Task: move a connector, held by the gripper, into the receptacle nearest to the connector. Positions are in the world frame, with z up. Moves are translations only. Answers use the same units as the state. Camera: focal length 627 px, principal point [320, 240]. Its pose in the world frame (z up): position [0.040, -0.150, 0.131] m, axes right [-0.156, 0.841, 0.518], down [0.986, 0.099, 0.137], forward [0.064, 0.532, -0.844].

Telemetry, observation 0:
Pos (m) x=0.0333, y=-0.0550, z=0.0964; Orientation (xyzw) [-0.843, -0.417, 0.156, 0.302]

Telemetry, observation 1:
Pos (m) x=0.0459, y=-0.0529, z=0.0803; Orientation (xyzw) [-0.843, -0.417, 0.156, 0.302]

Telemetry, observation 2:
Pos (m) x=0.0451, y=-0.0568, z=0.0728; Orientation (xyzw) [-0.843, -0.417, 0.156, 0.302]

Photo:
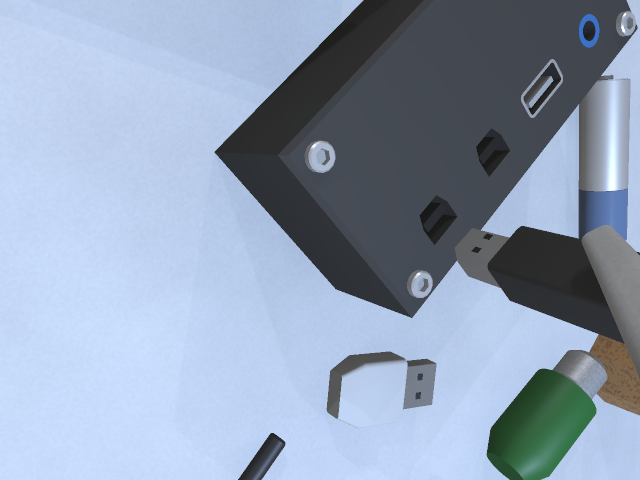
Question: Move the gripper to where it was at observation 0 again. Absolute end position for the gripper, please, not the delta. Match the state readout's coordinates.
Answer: x=0.0333, y=-0.0550, z=0.0964
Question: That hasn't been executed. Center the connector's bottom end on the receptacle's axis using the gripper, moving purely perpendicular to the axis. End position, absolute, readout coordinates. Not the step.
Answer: x=0.0398, y=-0.0592, z=0.0728
